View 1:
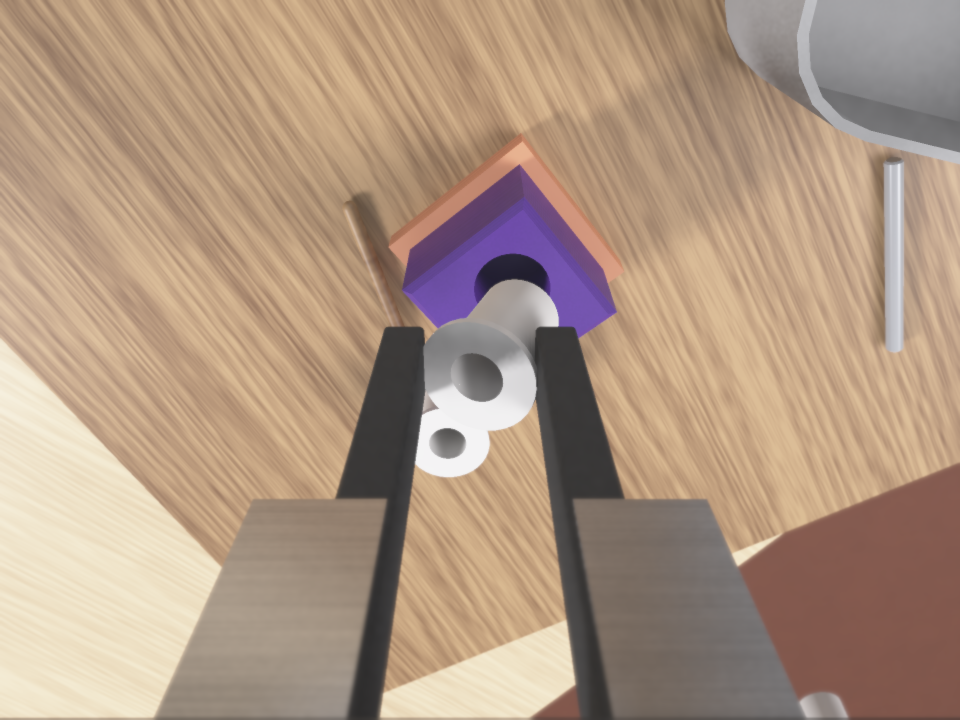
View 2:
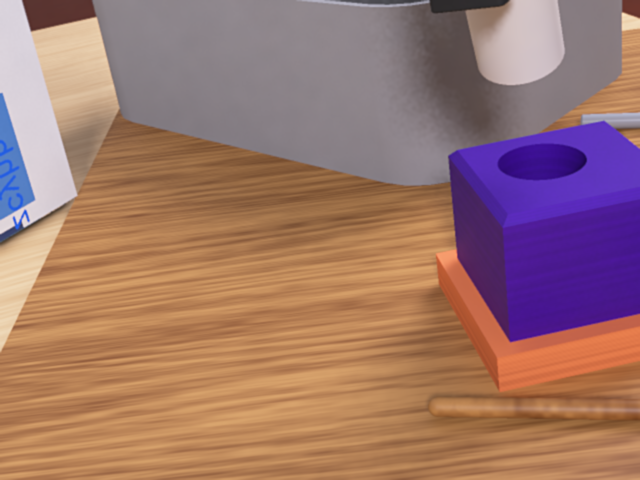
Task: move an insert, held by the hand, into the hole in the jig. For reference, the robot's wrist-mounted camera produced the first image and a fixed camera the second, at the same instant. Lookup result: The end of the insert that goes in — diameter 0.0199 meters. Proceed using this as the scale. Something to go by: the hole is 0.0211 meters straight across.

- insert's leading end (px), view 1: (519, 316)
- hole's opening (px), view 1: (512, 289)
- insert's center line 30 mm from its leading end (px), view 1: (478, 376)
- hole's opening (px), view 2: (541, 161)
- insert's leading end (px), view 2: (520, 56)
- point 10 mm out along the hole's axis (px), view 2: (540, 122)
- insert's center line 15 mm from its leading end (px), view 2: (510, 3)
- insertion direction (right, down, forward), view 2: [0.14, 0.88, 0.46]
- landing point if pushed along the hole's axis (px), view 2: (525, 158)
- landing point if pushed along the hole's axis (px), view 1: (515, 274)
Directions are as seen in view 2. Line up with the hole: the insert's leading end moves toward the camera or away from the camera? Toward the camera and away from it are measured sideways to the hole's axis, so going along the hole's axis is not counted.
toward
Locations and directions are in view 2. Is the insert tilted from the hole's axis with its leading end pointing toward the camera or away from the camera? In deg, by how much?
away, 19°
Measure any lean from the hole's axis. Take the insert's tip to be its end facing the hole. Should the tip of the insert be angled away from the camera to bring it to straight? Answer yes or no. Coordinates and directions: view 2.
no
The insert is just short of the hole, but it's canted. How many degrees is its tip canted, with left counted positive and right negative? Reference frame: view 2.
-6°
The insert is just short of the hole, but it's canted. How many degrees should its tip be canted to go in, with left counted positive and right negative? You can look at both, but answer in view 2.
+6°
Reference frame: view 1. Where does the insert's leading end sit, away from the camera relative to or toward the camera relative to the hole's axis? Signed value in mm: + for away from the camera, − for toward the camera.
-4.2
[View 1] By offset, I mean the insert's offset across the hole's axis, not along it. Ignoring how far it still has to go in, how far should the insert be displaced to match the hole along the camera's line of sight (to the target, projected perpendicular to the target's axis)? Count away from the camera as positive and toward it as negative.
+4.2 mm
